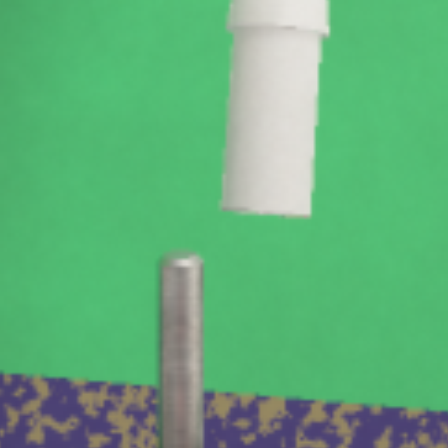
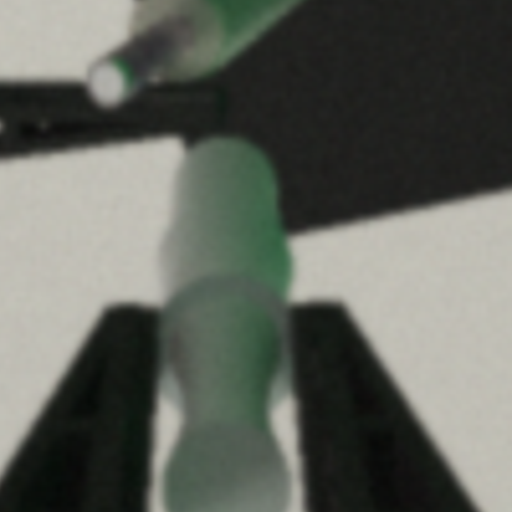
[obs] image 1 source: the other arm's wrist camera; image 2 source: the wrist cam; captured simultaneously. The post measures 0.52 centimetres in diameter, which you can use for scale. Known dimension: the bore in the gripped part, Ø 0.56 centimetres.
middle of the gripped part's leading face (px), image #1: (265, 214)
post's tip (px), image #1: (180, 254)
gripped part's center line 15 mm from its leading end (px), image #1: (273, 89)
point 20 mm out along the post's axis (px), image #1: (180, 74)
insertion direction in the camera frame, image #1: [0.00, 1.00, 0.01]
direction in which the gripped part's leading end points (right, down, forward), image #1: [-0.08, 0.97, -0.22]
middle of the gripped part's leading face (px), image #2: (223, 188)
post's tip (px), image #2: (107, 82)
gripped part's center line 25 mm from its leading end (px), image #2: (224, 281)
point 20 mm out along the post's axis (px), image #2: (47, 123)
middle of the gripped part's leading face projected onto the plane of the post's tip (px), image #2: (226, 184)
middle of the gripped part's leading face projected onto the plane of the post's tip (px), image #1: (265, 225)

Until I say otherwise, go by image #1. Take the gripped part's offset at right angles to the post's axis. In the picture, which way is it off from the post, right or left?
right

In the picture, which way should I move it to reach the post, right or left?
left

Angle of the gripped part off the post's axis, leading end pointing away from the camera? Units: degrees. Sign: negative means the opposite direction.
-13

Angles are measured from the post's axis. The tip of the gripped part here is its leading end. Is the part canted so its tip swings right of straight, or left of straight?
Left

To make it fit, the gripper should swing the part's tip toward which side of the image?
Right

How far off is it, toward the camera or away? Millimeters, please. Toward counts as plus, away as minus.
-13 mm

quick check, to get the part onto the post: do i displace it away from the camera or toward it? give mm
toward the camera, 13 mm
